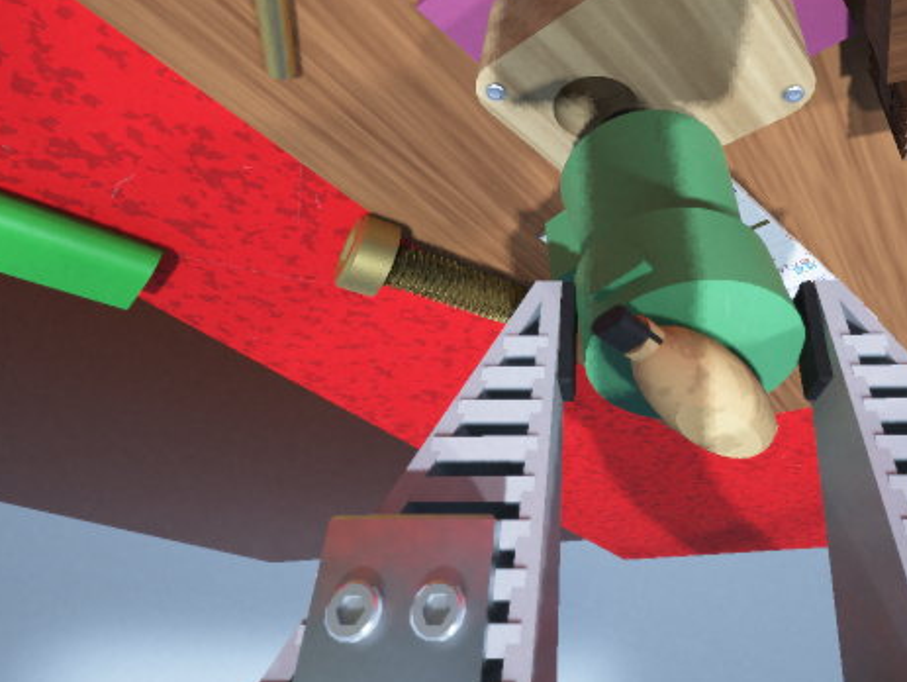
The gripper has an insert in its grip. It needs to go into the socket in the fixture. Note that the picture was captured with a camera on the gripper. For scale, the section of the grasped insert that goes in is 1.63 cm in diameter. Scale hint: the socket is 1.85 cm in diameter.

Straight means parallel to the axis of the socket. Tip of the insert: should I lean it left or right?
Right.

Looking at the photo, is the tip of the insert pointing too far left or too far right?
It's pointing too far left.

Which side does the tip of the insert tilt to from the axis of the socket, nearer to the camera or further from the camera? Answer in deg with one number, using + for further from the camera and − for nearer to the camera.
10

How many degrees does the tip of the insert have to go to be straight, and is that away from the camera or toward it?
10°, toward the camera

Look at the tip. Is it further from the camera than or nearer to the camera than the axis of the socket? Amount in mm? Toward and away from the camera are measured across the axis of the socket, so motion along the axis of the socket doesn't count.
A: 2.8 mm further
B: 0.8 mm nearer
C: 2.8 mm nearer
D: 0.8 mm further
D

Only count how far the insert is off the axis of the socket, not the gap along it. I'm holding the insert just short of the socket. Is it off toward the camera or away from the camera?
It's off away from the camera.

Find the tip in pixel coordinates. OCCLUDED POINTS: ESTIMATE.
[631, 139]

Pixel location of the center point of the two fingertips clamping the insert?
[685, 293]

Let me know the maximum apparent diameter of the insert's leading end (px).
75

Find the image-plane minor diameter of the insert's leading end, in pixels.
60

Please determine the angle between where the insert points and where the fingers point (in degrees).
16

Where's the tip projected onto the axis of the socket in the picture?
[595, 136]

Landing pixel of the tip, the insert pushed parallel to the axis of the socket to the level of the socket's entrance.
[630, 113]
